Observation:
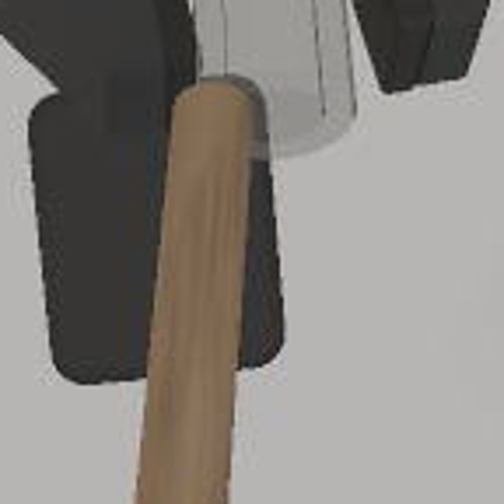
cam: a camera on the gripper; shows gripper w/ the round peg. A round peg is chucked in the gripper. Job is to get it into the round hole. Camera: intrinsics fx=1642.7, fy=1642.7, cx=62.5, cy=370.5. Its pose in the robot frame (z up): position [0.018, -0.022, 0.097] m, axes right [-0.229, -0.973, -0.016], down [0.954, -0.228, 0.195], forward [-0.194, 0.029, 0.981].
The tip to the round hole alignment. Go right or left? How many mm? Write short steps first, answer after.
Tip at (213, 109), round hole at (277, 116)
Gap along the axis ≈ 0.7 mm
Pushed straight in, it lands at (213, 99)
Its miss has a component of 62.5 px left
Scale that way ≈ 16.3 px/mm
Offset = 62.5 / 16.3 = 3.8 mm
=> Right, 3.8 mm
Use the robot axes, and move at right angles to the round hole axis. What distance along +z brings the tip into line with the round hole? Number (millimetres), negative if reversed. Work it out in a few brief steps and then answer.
Move right ≈ 3.8 mm, along [-0.26, -0.95, -0.15]
Move farther from the camera ≈ 2.4 mm, along [0.21, -0.20, 0.96]
z: 3.8 × -0.15 + 2.4 × 0.96 = 1.7 mm
=> 1.7
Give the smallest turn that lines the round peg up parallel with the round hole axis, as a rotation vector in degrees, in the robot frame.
[-3, -5, -6]
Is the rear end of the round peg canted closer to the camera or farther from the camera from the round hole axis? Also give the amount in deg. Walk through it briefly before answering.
If it were straight, the round peg would be seen about 55° from end-on
It's seen about 49° from end-on
Its rear end leans 55 - 49 = 6° closer to the camera, so its tip points farther from the camera
=> Closer, 6°
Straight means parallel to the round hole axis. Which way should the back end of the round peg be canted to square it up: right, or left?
It should be canted right.
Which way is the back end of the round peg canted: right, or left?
It's canted left.
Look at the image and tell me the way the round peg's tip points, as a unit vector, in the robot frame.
[-0.93, 0.10, 0.35]
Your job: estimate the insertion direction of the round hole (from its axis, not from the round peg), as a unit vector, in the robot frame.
[-0.94, 0.22, 0.25]
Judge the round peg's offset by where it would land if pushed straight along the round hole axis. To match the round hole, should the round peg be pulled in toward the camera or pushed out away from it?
Pushed out
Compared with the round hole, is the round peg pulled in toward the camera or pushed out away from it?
Pulled in
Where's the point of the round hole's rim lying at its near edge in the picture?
(276, 88)
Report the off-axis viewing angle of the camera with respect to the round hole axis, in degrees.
56°
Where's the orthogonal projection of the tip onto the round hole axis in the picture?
(277, 126)
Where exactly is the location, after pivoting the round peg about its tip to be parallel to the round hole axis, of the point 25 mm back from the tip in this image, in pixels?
(233, 490)
